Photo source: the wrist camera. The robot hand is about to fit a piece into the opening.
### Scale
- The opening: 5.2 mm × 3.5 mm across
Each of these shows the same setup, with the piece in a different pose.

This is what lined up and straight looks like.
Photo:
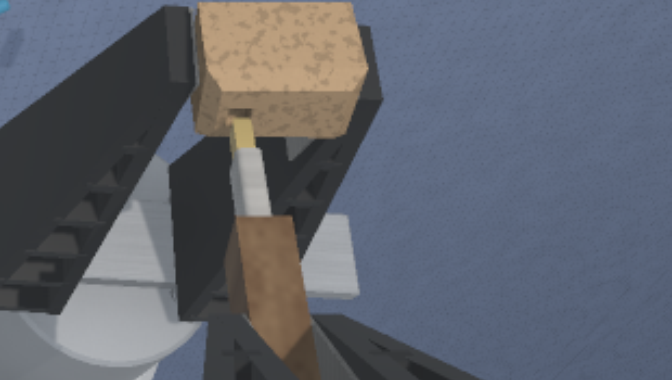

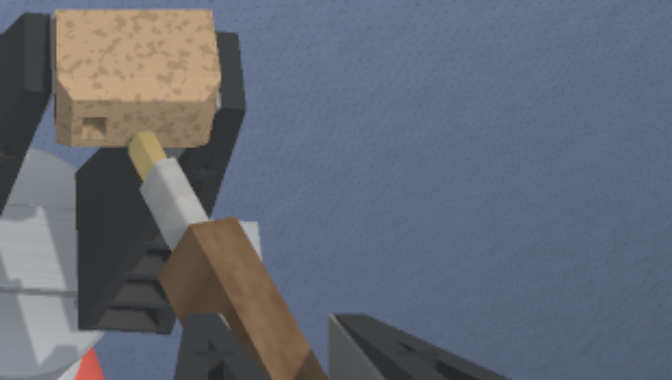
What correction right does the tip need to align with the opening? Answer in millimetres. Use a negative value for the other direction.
-6.9
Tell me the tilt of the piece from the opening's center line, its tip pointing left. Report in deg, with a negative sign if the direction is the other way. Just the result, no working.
21

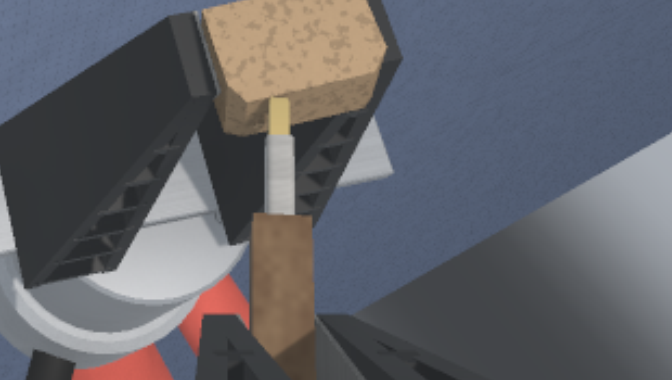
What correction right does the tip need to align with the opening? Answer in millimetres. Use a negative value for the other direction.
-2.5
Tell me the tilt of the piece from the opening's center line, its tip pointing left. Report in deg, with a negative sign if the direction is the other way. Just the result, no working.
-18
